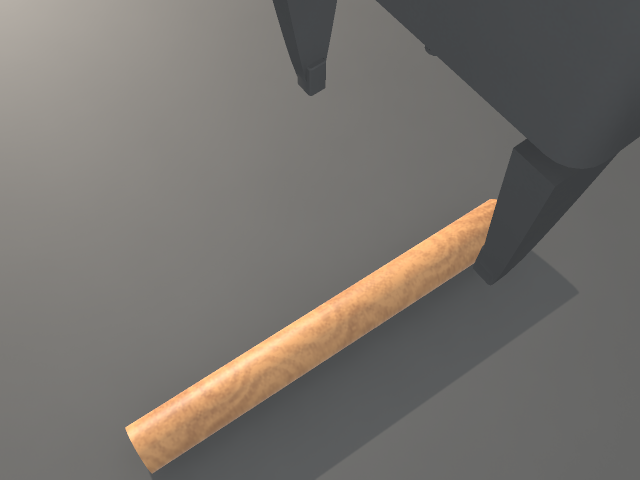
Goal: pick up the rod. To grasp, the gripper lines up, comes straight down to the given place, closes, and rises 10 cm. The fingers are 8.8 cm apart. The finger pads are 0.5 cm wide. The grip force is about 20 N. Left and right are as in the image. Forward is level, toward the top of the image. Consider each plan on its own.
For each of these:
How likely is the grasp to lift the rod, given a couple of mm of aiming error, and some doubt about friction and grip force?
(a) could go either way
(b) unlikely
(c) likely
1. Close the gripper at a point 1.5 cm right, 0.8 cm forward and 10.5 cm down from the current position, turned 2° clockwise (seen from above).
a
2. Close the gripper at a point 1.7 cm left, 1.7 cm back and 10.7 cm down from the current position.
c
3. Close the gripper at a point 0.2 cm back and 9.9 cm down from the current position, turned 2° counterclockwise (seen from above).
b
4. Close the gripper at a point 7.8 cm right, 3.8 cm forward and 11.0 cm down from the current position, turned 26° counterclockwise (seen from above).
b
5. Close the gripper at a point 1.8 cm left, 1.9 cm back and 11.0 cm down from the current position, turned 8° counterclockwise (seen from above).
c
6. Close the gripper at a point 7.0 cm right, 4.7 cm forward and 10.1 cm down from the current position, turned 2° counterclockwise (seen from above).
b
